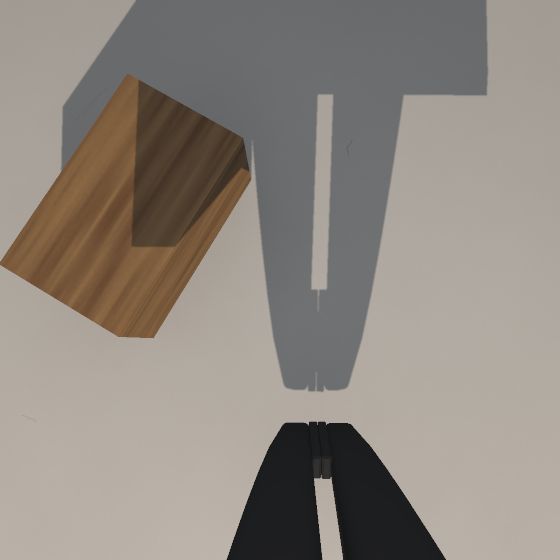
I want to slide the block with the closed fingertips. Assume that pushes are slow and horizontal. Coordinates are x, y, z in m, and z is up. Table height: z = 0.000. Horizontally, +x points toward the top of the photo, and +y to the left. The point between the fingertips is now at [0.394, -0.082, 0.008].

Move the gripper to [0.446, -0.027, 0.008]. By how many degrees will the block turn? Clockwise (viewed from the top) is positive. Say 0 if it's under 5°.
38

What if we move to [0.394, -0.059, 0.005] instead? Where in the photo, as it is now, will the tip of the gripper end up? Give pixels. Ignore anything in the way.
[235, 428]

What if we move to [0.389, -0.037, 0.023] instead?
[141, 462]
